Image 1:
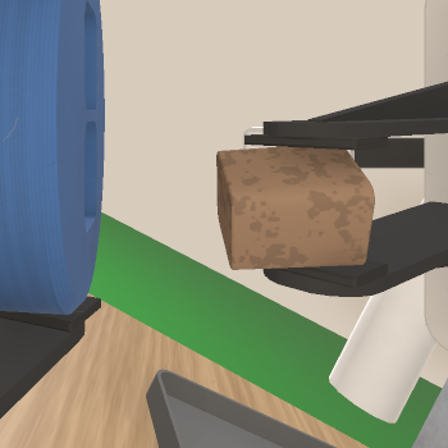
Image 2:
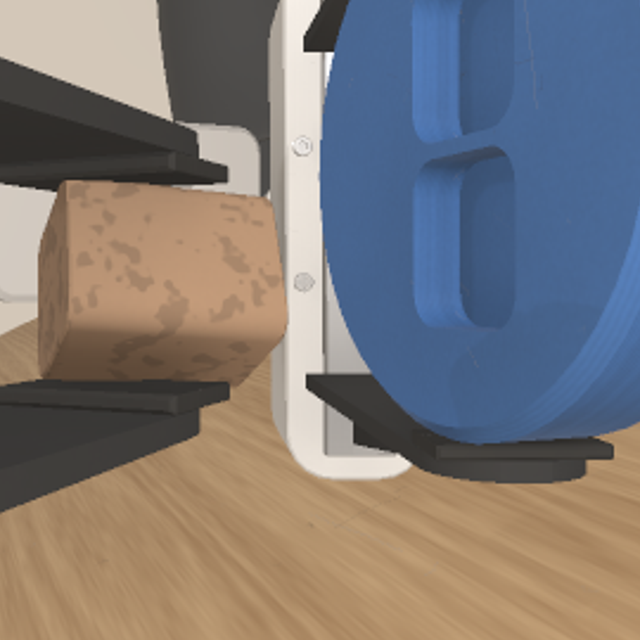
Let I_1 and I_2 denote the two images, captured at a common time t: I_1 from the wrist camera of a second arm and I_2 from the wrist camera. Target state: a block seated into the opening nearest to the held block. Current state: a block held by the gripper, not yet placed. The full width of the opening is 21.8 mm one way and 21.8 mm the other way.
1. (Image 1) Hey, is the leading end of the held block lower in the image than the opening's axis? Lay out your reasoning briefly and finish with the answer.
Leading end at (223, 208), opening at (91, 173)
Gap along the axis ≈ 26.5 mm
Pushed straight in, it lands at (89, 205)
Its miss has a component of 32.0 px down in the image
Scale that way ≈ 4.89 px/mm
Offset = 32.0 / 4.89 = 6.5 mm
Final answer: yes
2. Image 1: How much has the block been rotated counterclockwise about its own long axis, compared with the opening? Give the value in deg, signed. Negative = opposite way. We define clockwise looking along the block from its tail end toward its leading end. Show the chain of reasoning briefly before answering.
Across its leading end, its midline runs from (223, 170) to (224, 244)
Matched to the opening, that would run from (219, 162) to (227, 254)
So it's rolled about 28° counterclockwise
Final answer: 28
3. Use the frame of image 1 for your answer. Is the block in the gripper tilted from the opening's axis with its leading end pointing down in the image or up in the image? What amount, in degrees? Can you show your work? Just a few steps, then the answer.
Leading end at (223, 208)
20 mm back along its center line: (331, 202)
If it were straight, that would be at (331, 211)
The difference has a component of 8.6 px up in the image
At about 5.31 px/mm, that's 8.6 / 5.31 = 1.6 mm
Its tail end leans asin(1.6 / 20) = 5° that way, so its leading end points down in the image
Final answer: down, 5°
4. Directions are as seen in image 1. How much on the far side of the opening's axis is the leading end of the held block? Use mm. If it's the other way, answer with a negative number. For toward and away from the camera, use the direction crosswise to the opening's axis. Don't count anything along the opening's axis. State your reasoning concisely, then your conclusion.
Image 1: leading end at (223, 208), opening at (91, 173)
Image 2: leading end at (251, 294), opening at (459, 241)
Let g be the gap along the axis, d the offset away from image 1's camera, and s the offset downward in image 1
s ≈ 6.6 mm
In image 1 it looks 26.1 mm out along the axis: 0.99 g + 0.12 d = 26.1
In image 2 it looks 23.4 mm out along the axis: 0.83 g - 0.55 d + 0.05 s = 23.4
Solving: g = 26.6 mm, d = -1.8 mm
Final answer: -1.8
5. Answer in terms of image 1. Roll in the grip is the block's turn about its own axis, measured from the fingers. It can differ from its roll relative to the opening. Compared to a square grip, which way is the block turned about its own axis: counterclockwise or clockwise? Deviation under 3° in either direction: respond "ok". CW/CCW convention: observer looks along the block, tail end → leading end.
counterclockwise
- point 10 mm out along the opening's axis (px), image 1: (139, 174)
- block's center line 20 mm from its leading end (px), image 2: (84, 281)
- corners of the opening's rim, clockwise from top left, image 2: (412, 163), (514, 140), (516, 334), (413, 326)
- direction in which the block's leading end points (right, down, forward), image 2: [0.95, 0.07, 0.31]
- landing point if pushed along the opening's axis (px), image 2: (448, 292)
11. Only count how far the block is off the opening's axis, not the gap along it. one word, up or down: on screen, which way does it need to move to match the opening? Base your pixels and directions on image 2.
up
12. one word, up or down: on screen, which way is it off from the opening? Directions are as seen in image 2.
down
